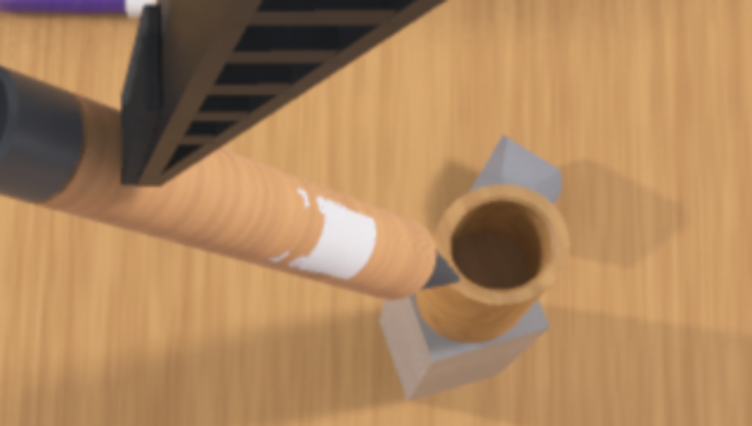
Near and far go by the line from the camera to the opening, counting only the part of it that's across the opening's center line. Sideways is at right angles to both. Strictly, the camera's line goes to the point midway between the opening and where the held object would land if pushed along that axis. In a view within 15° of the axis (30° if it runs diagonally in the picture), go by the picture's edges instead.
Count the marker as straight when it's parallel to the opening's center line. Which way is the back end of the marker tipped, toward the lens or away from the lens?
Toward the lens
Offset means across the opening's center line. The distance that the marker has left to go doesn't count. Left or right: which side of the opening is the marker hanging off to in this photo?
left
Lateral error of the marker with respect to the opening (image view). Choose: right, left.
Left
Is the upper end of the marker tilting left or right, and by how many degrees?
Left, 26.6 degrees
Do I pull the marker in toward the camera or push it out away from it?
Push it out away from the camera, 11.9 mm.
